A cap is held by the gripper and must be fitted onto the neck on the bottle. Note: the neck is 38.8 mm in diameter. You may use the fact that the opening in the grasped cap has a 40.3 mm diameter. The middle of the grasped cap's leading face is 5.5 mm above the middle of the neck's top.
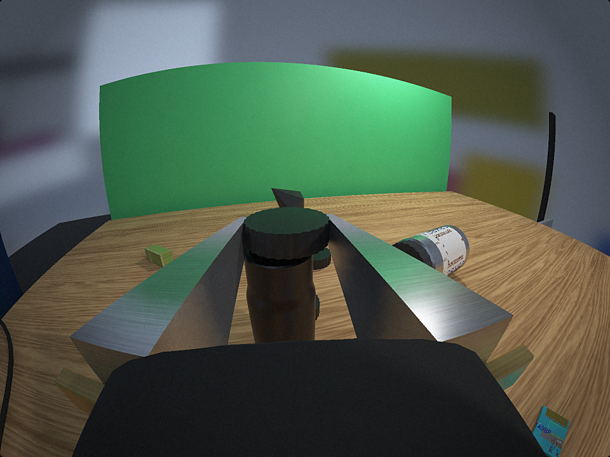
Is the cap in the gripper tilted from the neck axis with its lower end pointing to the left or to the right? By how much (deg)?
0°
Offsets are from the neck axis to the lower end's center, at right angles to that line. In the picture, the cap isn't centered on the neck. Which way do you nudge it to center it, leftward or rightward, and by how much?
Leftward, 5.4 mm
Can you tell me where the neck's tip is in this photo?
(278, 249)
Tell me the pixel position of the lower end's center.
(287, 240)
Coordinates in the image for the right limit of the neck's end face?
(311, 248)
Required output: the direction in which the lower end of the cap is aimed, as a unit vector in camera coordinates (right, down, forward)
[0.01, 0.94, 0.35]
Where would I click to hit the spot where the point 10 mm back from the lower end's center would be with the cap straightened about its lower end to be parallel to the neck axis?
(286, 222)
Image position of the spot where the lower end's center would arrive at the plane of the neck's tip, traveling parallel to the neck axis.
(287, 249)
